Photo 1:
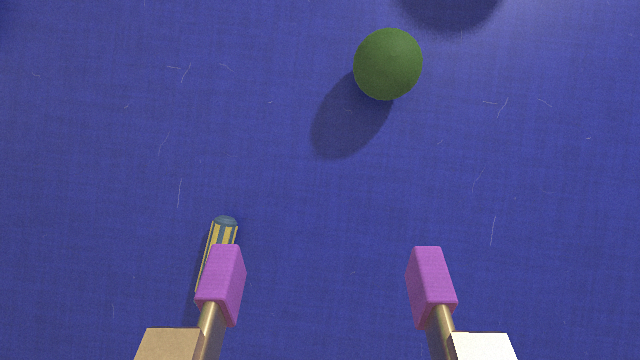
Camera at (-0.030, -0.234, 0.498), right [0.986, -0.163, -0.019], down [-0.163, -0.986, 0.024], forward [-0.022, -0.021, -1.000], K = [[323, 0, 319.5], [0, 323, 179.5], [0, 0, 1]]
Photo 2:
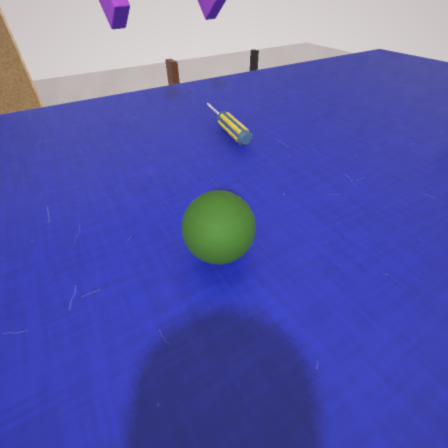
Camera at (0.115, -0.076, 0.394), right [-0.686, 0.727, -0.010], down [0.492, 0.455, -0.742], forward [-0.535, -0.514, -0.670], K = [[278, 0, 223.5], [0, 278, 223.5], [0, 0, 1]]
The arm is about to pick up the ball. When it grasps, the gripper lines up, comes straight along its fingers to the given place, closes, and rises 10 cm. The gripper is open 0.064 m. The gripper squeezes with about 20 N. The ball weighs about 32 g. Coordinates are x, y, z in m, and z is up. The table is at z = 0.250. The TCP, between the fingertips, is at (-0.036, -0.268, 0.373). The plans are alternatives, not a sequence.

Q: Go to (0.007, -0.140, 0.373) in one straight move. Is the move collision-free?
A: Yes

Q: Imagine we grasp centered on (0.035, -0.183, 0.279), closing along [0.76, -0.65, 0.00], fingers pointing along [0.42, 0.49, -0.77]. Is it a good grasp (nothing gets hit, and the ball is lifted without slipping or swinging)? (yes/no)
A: no

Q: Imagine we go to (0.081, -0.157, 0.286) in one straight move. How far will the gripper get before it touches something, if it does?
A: About 0.151 m

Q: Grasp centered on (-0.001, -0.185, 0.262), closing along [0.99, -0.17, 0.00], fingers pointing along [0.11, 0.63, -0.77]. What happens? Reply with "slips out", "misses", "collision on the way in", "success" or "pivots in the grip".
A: collision on the way in

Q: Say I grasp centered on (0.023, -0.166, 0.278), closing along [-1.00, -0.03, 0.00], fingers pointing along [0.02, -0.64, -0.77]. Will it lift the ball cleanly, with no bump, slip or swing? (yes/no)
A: yes

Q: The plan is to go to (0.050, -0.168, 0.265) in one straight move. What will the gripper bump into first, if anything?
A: The ball
